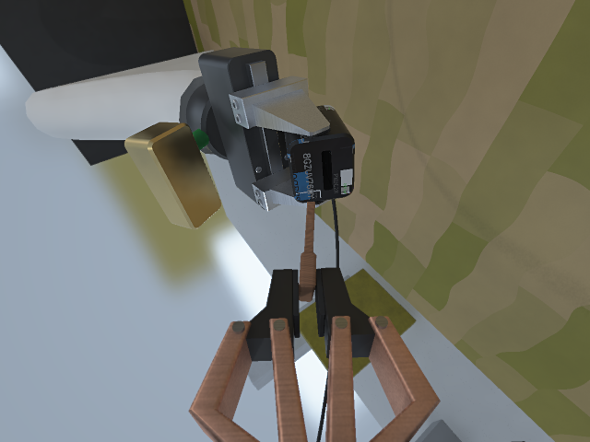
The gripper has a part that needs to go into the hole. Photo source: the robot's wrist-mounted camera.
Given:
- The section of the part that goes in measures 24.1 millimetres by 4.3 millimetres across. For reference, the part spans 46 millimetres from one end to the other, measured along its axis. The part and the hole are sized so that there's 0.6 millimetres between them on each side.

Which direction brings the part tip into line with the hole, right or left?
right

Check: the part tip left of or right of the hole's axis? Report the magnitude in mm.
left, 15.4 mm

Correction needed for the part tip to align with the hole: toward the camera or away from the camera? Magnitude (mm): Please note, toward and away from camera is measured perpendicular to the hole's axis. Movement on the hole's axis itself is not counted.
toward, 12.4 mm

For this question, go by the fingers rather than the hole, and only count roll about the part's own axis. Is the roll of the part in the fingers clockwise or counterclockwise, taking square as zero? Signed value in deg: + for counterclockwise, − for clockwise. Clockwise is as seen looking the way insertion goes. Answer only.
-1

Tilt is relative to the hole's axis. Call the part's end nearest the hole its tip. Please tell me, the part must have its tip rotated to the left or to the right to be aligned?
To the left.

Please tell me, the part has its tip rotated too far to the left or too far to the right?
Too far to the right.

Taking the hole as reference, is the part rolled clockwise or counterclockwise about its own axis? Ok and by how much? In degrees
clockwise, 7°

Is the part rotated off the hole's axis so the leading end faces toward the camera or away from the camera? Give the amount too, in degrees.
toward, 19°
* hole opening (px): (327, 171)
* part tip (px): (310, 212)
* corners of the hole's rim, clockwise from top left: (321, 151), (331, 149), (332, 189), (323, 190)
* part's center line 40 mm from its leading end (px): (306, 282)
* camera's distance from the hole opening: 15.9 cm
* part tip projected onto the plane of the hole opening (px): (306, 196)
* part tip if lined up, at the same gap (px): (332, 186)
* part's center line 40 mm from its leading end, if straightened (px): (321, 266)
